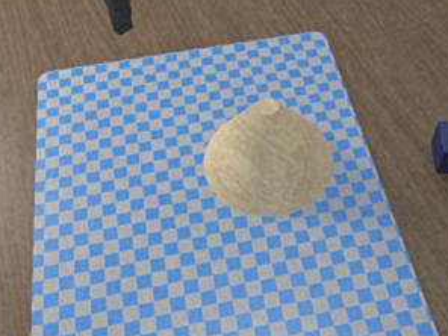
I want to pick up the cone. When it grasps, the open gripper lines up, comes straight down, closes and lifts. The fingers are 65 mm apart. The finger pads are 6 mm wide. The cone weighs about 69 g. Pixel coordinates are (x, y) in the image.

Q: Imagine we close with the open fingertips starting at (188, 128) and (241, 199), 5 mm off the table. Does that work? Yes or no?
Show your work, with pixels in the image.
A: Way in: a finger hits the cone at (247, 189).
Answer: No
